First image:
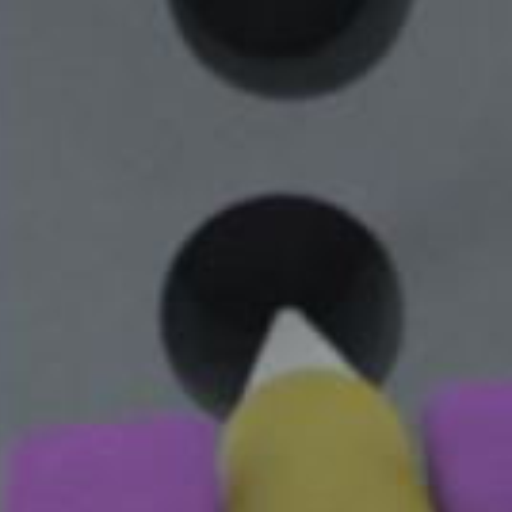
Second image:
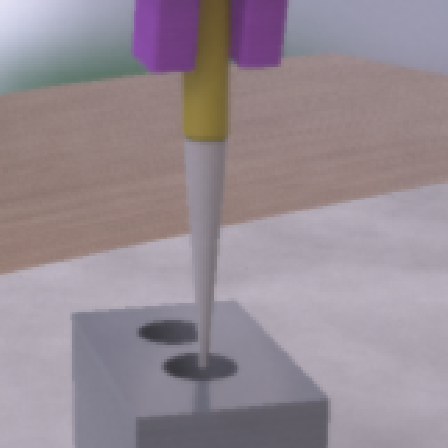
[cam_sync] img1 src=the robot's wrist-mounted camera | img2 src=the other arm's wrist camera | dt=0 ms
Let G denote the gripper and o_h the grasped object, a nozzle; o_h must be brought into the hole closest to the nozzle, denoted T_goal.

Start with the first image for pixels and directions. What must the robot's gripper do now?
It's lined up and straight, so push it straight in.
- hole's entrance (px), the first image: [282, 316]
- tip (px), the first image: [289, 323]
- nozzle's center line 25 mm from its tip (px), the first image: [299, 382]
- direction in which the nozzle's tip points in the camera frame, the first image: [-0.01, -0.22, 0.97]
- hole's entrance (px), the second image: [200, 366]
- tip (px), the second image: [203, 366]
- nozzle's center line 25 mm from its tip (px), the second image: [204, 253]
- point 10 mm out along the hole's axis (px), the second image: [201, 322]
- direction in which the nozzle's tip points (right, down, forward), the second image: [0.02, 0.90, 0.44]
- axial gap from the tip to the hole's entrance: 0.1 mm
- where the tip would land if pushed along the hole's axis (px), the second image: [203, 367]
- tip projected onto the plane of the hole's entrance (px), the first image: [289, 323]
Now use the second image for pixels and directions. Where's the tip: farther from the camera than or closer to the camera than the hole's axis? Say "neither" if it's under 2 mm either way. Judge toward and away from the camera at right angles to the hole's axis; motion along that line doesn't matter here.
neither
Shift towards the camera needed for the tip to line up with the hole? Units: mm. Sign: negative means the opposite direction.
-0.3
